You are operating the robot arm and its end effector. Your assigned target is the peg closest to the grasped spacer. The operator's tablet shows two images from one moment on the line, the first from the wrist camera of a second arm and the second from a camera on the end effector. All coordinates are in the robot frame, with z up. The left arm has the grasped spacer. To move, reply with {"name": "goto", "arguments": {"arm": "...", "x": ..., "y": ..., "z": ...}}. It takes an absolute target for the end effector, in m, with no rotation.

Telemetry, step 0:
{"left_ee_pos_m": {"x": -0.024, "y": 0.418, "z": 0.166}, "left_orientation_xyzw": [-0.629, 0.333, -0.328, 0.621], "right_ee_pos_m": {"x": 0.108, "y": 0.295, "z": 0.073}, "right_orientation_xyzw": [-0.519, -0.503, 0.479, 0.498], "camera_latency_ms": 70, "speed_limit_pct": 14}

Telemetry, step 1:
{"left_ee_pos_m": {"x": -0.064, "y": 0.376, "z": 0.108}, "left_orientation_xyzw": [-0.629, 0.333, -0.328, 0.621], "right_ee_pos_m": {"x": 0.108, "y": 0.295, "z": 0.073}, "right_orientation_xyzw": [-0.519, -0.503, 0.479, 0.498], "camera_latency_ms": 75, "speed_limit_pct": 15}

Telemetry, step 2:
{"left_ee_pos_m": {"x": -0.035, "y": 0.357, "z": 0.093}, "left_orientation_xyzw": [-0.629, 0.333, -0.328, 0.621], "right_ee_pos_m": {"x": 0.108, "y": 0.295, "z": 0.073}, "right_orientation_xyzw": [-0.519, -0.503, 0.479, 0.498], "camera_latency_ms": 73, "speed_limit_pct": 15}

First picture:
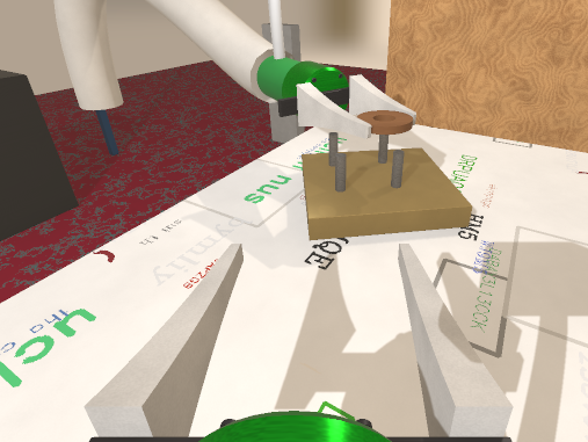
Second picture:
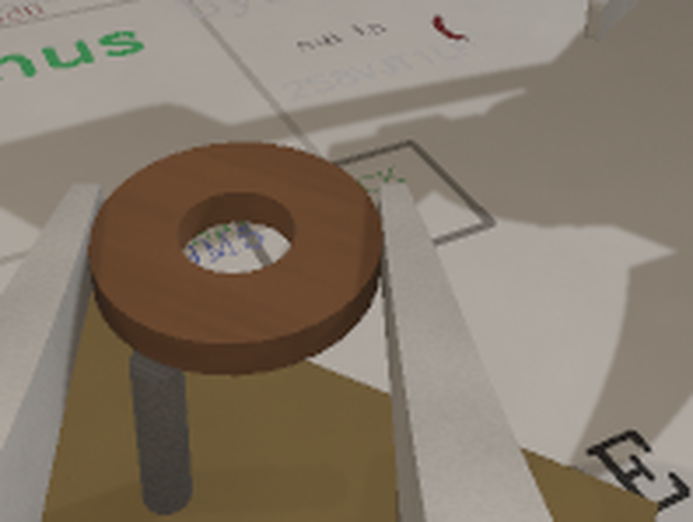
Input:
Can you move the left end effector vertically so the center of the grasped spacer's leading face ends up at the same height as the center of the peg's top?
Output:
{"name": "goto", "arguments": {"arm": "left", "x": -0.035, "y": 0.357, "z": 0.064}}
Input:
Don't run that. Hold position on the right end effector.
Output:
{"name": "goto", "arguments": {"arm": "right", "x": 0.108, "y": 0.295, "z": 0.073}}
